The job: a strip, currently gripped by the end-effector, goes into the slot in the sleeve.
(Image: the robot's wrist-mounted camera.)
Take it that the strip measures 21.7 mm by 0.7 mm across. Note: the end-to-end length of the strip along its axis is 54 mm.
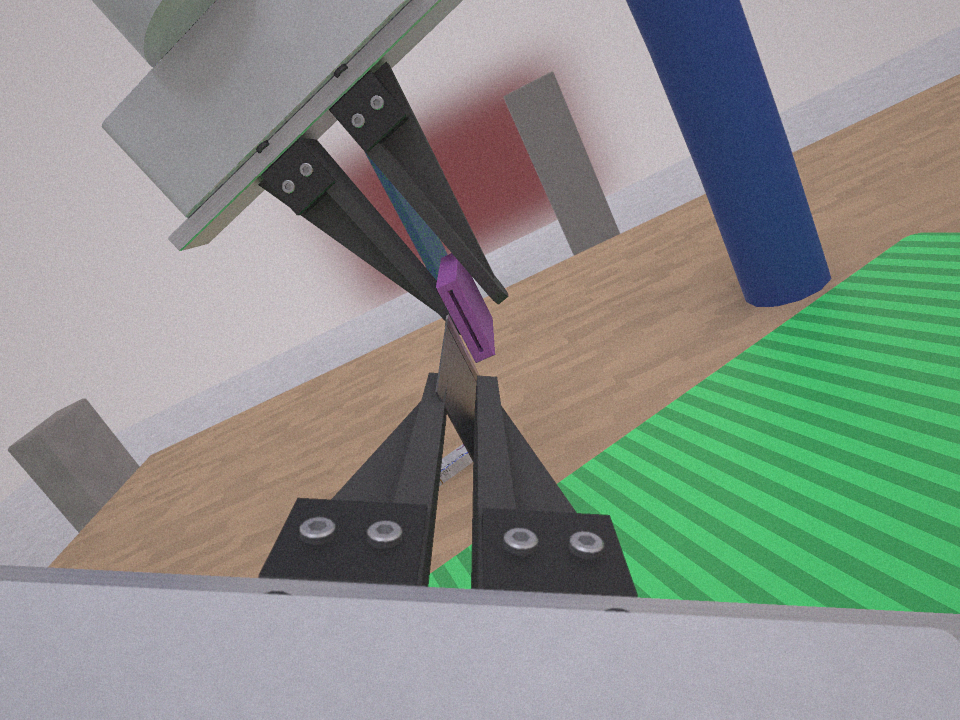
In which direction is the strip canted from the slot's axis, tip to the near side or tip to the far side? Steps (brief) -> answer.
If it were straight, the strip would be seen about 23° from end-on
It's seen about 19° from end-on
Its tail end leans 23 - 19 = 4° to the near side, so its tip points to the far side
So: far side
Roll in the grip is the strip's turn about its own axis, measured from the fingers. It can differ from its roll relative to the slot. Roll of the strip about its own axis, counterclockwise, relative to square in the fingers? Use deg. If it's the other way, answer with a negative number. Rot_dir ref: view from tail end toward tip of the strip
29
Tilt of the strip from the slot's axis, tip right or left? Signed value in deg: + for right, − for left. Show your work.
Tip at (464, 348)
50 mm back along its center line: (461, 428)
If it were straight, that would be at (461, 442)
The difference has a component of 0.7 px left
At about 4.85 px/mm, that's 0.7 / 4.85 = 0.1 mm
Its tail end leans asin(0.1 / 50) = 0° that way
So: 0
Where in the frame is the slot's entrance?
(466, 322)
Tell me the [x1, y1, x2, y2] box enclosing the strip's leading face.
[446, 315, 482, 381]
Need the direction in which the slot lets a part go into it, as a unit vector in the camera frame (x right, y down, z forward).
[-0.01, -0.39, 0.92]
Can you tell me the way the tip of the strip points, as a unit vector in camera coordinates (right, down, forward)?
[-0.01, -0.33, 0.95]
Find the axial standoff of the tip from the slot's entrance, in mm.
20.7 mm
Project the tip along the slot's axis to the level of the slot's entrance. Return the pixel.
(465, 322)
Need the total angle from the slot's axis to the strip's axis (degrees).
4°
